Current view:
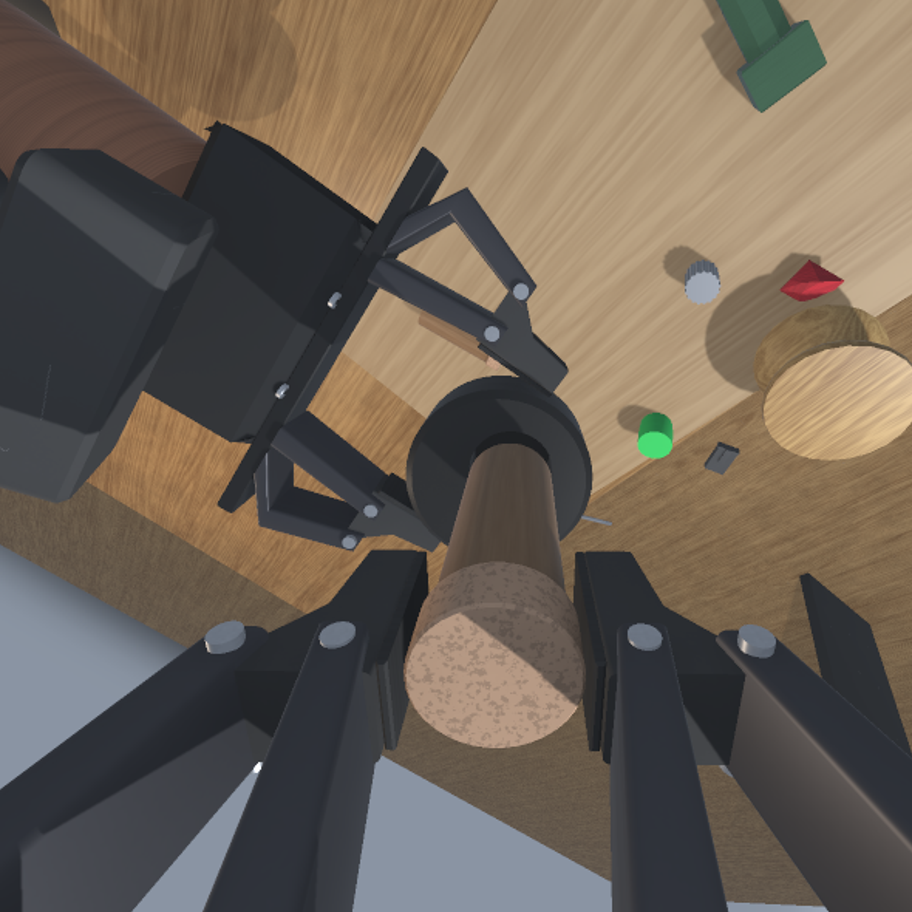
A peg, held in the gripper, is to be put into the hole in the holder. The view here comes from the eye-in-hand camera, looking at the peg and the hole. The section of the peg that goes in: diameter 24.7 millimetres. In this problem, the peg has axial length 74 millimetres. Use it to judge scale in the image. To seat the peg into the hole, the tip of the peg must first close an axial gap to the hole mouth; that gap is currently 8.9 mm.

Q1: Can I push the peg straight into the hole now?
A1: Yes. It's lined up and straight, so push it straight in.
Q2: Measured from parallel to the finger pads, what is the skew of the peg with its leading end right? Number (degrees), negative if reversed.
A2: 0.0
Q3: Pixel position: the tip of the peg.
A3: (510, 482)
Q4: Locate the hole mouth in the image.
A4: (510, 470)
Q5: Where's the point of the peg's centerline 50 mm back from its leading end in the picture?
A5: (502, 585)
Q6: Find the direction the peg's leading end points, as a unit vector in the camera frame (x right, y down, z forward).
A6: [0.00, -0.31, 0.95]
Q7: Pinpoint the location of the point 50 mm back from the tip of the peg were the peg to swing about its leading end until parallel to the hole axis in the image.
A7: (502, 585)
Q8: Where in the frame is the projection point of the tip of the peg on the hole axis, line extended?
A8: (510, 482)
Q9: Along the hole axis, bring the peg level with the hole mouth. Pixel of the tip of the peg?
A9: (510, 470)
